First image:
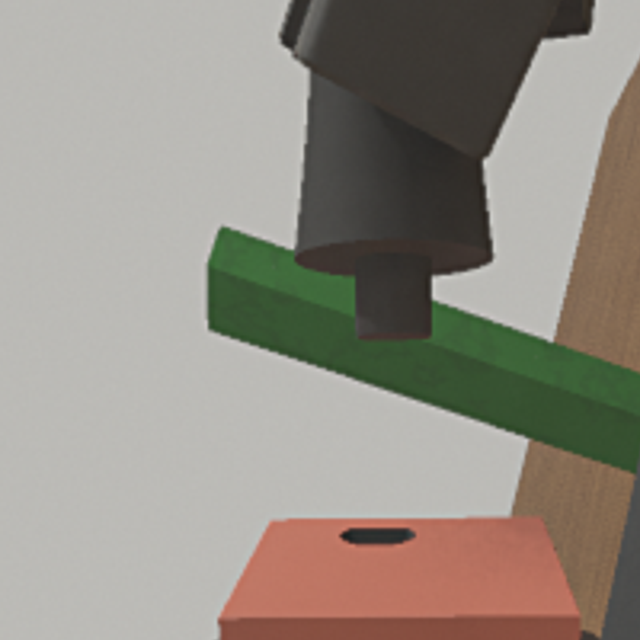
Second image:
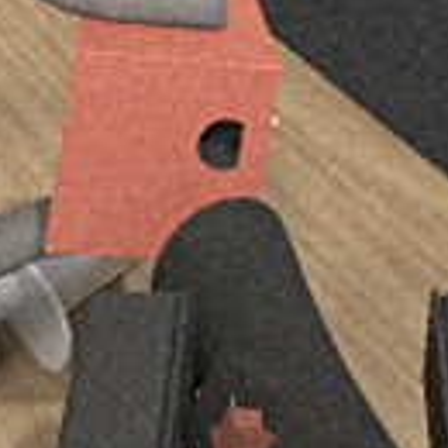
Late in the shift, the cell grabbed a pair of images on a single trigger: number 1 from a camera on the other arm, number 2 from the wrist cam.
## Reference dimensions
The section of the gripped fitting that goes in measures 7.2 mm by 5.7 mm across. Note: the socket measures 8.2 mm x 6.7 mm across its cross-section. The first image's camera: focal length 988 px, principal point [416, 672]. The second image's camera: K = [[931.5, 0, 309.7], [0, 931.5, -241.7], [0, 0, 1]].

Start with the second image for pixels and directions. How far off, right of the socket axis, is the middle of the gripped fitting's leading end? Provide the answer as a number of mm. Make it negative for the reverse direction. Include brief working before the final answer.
Tip at [205, 237], socket at [224, 144]
Gap along the axis ≈ 20.4 mm
Pushed straight in, it lands at [196, 157]
Its miss has a component of 29.4 px left
Scale that way ≈ 6.77 px/mm
Offset = 29.4 / 6.77 = 4.3 mm
Answer: -4.3
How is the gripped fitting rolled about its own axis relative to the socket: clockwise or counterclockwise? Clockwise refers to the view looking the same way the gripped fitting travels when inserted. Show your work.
Across its tip, its midline runs from [194, 263] to [217, 211]
Matched to the socket, that would run from [201, 263] to [210, 210]
So it's rolled about 16° clockwise
Answer: clockwise
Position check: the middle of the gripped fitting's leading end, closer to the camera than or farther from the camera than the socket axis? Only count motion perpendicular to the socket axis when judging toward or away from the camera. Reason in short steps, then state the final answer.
The second image: tip at [205, 237], socket at [224, 144]
The first image: tip at [394, 337], socket at [377, 534]
Let g be the gap along the axis, d the offset away from the second image's camera, and s the offset to the right in the second image
s ≈ -4.3 mm
In the second image it looks 10.2 mm out along the axis: 0.46 g + 0.89 d + 0.03 s = 10.2
In the first image it looks 18.4 mm out along the axis: 0.96 g + 0.07 d + 0.27 s = 18.4
Solving: g = 20.3 mm, d = 1.1 mm
Answer: farther
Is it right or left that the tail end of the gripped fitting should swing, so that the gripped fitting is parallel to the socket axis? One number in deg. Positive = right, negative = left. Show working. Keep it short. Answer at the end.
Tip at [205, 237]
30 mm back along its center line: [291, 415]
If it were straight, that would be at [226, 418]
The difference has a component of 65.2 px right
At about 10.42 px/mm, that's 65.2 / 10.42 = 6.3 mm
Its tail end leans asin(6.3 / 30) = 12° that way, so its tip points left
Answer: -12
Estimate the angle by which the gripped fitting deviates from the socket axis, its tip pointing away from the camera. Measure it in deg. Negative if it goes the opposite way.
-4
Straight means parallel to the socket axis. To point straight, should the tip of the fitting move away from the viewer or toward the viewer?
away
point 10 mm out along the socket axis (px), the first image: [375, 440]
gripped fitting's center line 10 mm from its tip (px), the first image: [393, 224]
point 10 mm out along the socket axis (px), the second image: [230, 179]
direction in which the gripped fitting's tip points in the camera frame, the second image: [-0.38, -0.12, 0.92]
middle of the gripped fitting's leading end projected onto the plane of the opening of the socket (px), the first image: [398, 545]
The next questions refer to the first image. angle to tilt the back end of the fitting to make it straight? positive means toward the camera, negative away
+13°
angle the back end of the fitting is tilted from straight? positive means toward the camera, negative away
-13°
